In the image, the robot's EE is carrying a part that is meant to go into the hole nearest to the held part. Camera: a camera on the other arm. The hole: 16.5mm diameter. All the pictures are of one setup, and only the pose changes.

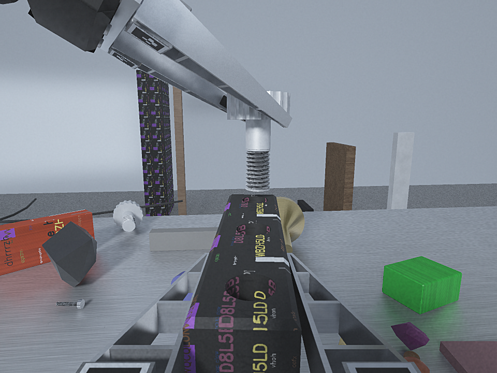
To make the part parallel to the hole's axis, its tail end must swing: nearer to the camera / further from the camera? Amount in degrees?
nearer, 2 deg
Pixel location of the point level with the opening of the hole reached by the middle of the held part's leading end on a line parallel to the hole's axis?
[257, 197]
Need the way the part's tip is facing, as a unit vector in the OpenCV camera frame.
[0.00, 0.98, 0.20]

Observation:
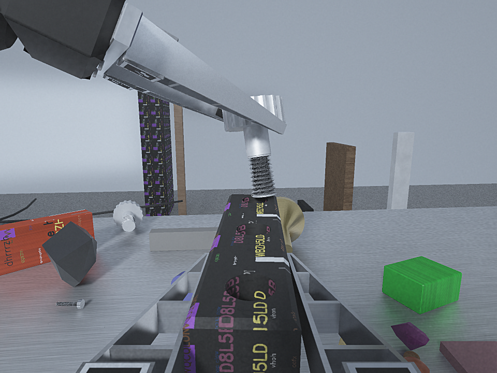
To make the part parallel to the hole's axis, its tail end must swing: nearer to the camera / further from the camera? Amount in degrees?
nearer, 8 deg
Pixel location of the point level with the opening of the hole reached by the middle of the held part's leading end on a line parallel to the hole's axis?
[264, 198]
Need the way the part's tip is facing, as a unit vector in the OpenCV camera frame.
[0.14, 0.99, 0.08]

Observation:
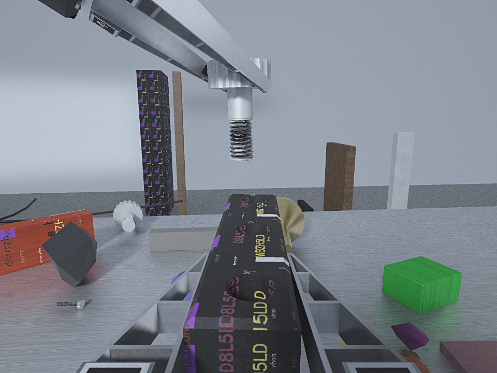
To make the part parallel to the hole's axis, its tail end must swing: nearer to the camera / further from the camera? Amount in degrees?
further, 2 deg
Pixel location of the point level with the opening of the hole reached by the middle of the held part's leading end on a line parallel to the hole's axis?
[241, 194]
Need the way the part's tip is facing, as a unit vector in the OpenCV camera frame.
[0.02, 0.97, 0.26]

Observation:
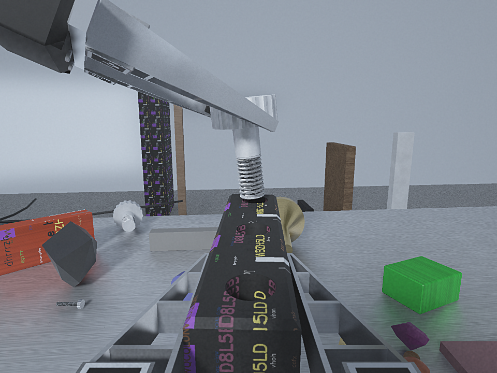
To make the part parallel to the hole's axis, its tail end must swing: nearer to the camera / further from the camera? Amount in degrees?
further, 3 deg
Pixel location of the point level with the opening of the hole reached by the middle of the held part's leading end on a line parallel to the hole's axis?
[252, 200]
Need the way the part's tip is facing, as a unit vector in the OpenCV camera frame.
[0.10, 0.95, 0.28]

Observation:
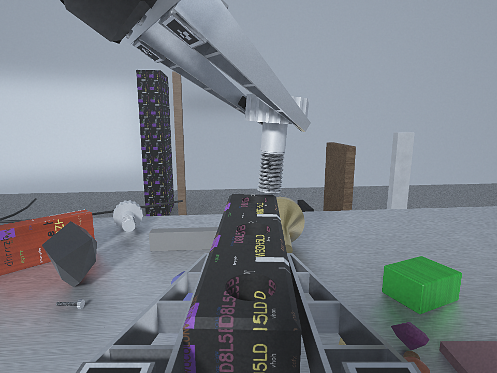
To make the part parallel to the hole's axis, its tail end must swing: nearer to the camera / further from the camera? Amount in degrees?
nearer, 1 deg
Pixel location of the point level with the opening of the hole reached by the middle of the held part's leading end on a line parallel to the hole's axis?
[269, 196]
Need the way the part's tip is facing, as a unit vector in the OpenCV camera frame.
[-0.07, 0.97, 0.22]

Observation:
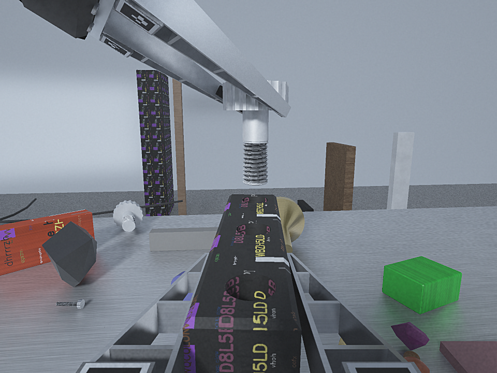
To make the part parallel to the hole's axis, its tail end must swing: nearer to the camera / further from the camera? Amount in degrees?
0 deg
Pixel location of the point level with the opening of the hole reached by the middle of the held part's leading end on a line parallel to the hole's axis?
[255, 199]
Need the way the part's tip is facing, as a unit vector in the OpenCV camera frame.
[0.00, 0.97, 0.23]

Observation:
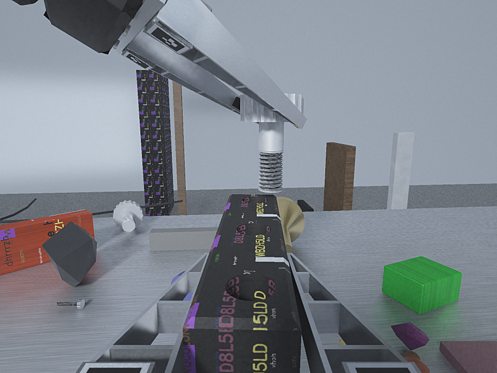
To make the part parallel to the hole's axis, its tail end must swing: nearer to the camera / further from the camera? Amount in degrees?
0 deg
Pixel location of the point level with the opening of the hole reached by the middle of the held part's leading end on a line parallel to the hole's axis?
[270, 197]
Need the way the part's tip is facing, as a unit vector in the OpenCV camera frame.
[0.00, 0.97, 0.23]

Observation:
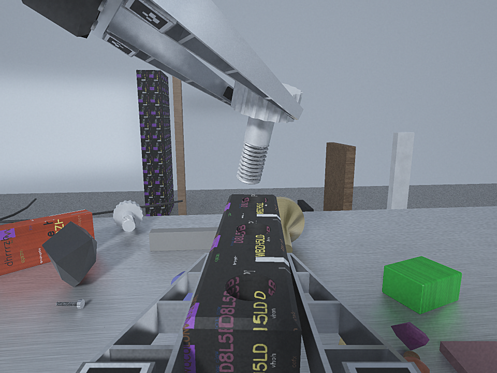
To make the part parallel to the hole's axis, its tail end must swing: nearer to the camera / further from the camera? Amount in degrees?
further, 14 deg
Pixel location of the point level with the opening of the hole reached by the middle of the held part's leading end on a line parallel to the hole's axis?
[248, 197]
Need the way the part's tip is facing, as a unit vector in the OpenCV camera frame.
[-0.20, 0.87, 0.45]
